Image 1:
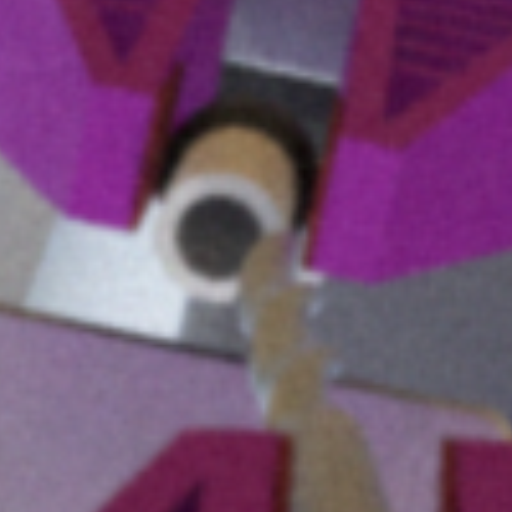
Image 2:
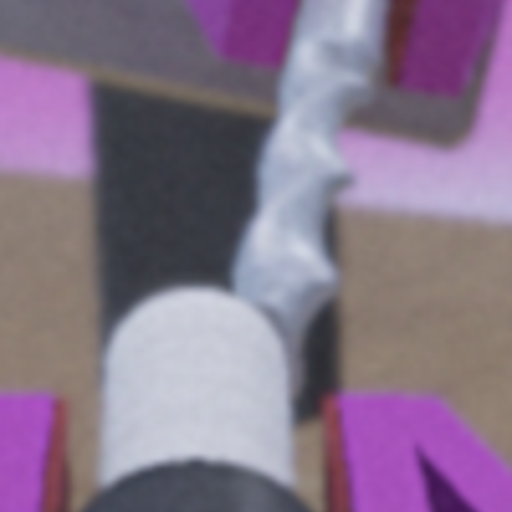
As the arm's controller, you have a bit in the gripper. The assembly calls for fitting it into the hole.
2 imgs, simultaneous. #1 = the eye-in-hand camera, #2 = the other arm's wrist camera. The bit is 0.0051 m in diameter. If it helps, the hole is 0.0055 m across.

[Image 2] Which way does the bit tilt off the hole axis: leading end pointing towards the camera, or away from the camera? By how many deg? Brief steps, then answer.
Leading end at (273, 352)
30 mm back along its center line: (322, 111)
If it were straight, that would be at (259, 120)
The difference has a component of 8.4 px towards the camera
At about 16.8 px/mm, that's 8.4 / 16.8 = 0.5 mm
Its tail end leans asin(0.5 / 30) = 1° that way, so its leading end points away from the camera
So: away, 1 degree
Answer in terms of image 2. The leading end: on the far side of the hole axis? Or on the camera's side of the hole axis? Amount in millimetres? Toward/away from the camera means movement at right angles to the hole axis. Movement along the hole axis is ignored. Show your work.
Leading end at (273, 352), hole at (196, 372)
Gap along the axis ≈ 0.3 mm
Pushed straight in, it lands at (274, 355)
Its miss has a component of 15.0 px towards the camera
Scale that way ≈ 19.84 px/mm
Offset = 15.0 / 19.84 = 0.8 mm
So: camera's side, 0.8 mm
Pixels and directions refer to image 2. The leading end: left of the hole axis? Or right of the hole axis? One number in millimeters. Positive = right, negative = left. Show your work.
Leading end at (273, 352), hole at (196, 372)
Gap along the axis ≈ 0.3 mm
Pushed straight in, it lands at (274, 355)
Its miss has a component of 78.2 px right
Scale that way ≈ 22.05 px/mm
Offset = 78.2 / 22.05 = 3.5 mm
So: 3.5
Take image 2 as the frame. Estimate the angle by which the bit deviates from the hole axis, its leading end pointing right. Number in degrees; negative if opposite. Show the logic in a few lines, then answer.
Leading end at (273, 352)
30 mm back along its center line: (322, 111)
If it were straight, that would be at (259, 120)
The difference has a component of 63.7 px right
At about 17.89 px/mm, that's 63.7 / 17.89 = 3.6 mm
Its tail end leans asin(3.6 / 30) = 7° that way, so its leading end points left
So: -7
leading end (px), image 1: (271, 264)
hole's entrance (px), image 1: (218, 237)
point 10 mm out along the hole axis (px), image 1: (207, 272)
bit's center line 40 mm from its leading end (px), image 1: (325, 481)
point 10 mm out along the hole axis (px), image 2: (196, 282)
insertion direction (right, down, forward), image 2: [0.00, 0.41, -0.91]
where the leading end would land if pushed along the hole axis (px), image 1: (271, 263)
